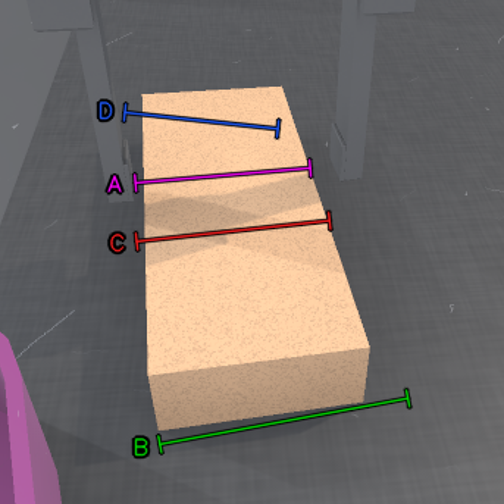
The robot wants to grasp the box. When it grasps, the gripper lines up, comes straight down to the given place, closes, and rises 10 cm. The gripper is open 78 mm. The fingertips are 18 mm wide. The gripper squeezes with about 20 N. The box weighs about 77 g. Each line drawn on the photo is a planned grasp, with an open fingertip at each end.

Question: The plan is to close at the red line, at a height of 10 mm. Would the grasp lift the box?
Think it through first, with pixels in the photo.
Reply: Open fingertips: (136, 241) and (329, 220)
Way in: clear.
The fingers overlap it by 17 mm from their tips.
Width at the pads: 70 mm
Once gripped, the pads press on it about 10° from head-on.
Weight: about 77 g
Center of mass: (233, 221), 2 mm horizontally from the middle of where it's gripped
The pads can hold that.
Answer: Yes
